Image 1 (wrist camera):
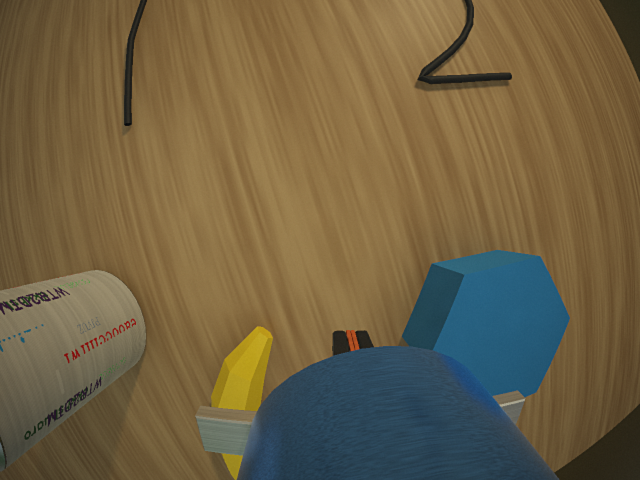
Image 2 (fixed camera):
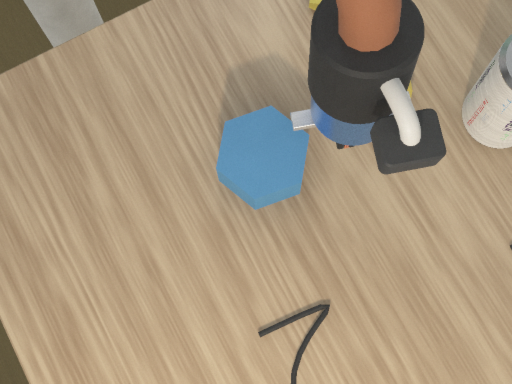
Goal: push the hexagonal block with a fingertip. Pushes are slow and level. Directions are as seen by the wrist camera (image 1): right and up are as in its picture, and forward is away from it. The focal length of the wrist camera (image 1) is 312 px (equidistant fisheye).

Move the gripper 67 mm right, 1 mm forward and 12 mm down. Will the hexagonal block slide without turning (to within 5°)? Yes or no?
No
